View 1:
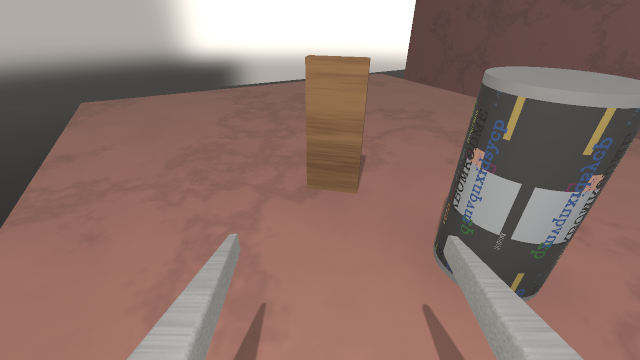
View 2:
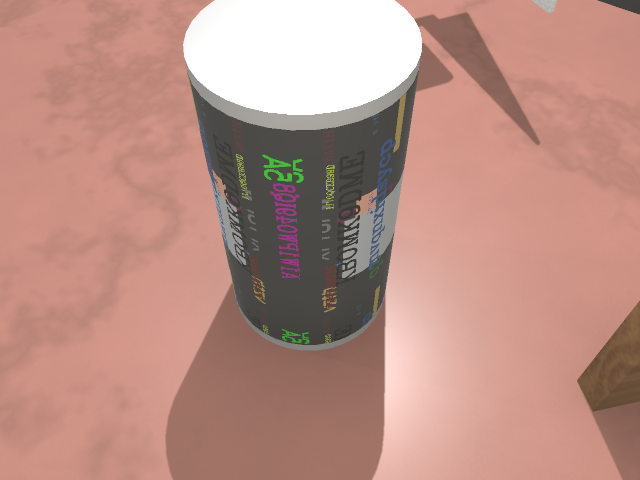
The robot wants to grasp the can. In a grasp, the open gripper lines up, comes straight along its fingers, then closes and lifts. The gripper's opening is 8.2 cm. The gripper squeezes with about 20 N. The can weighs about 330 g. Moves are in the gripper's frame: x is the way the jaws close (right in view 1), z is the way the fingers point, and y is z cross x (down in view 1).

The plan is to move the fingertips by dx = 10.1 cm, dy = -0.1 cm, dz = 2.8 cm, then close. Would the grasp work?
No.

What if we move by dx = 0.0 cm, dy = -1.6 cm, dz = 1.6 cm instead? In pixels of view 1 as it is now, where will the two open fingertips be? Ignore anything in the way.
[243, 186] and [439, 188]

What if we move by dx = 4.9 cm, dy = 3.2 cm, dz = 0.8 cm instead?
[355, 279] and [524, 281]

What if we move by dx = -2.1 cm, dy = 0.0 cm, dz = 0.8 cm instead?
[193, 228] and [389, 230]

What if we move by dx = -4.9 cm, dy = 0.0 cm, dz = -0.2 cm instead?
[112, 243] and [322, 245]

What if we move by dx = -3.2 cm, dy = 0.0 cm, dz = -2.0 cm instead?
[129, 282] and [374, 284]

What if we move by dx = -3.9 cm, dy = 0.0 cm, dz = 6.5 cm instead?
[201, 164] and [338, 166]

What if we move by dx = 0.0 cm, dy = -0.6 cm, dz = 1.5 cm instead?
[245, 206] and [435, 208]

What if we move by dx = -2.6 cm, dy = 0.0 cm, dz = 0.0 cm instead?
[172, 241] and [379, 243]
